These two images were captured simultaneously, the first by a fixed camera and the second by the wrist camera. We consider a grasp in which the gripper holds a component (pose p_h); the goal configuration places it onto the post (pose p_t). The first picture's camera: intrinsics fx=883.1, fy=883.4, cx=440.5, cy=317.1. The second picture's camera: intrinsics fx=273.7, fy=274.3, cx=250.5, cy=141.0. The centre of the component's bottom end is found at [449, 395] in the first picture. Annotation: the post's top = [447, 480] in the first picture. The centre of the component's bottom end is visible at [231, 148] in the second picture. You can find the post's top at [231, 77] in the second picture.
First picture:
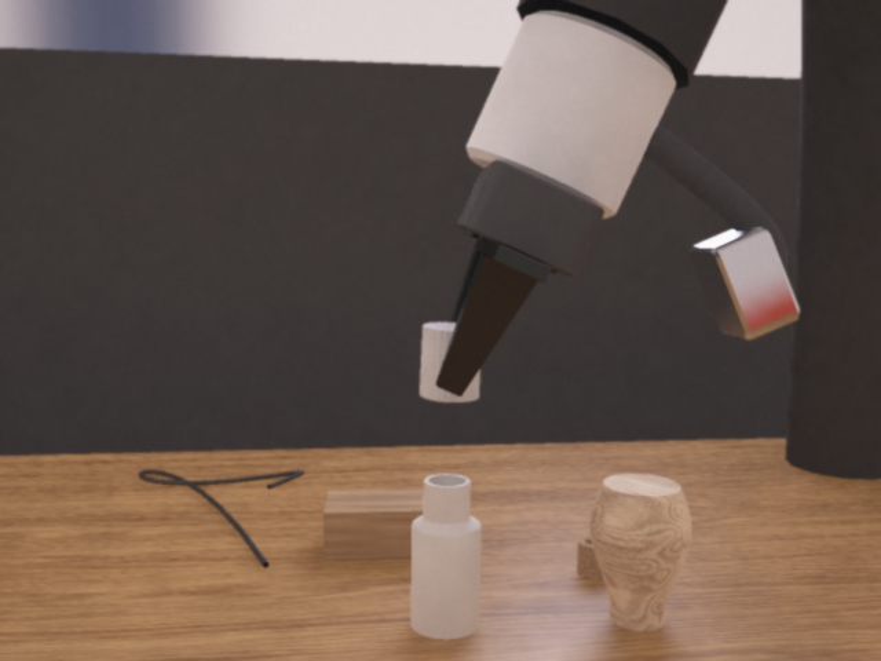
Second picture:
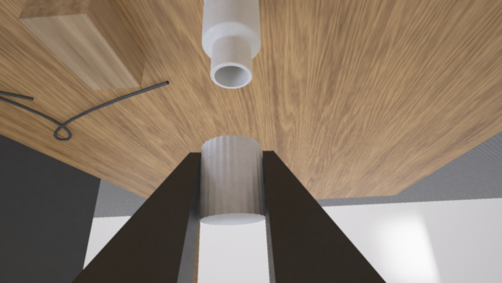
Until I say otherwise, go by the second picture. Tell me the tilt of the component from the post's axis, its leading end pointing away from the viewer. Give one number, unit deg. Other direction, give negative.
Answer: 2.1
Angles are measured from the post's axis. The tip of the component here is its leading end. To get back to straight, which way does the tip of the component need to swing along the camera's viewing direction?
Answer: Toward the camera
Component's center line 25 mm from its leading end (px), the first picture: [452, 336]
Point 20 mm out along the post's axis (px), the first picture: [447, 434]
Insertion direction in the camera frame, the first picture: [-0.01, 0.99, 0.11]
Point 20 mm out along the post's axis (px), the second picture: [231, 114]
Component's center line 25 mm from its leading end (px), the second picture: [232, 209]
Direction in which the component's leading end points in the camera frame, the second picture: [-0.05, -0.90, 0.43]
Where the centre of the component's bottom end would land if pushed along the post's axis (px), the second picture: [231, 76]
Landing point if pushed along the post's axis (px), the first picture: [447, 480]
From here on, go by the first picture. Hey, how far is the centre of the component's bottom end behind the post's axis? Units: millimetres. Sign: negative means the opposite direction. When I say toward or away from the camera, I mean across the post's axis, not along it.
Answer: 0.0
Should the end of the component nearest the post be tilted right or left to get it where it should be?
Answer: right
